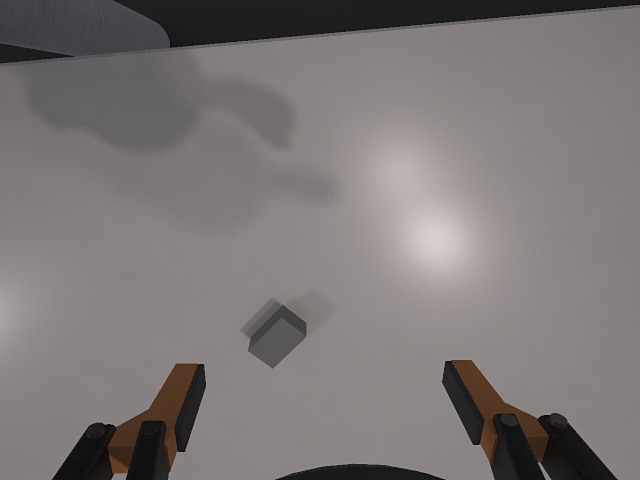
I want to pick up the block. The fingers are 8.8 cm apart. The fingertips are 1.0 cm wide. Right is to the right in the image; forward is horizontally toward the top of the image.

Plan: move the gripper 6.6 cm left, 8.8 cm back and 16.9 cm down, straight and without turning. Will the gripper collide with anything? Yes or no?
Yes
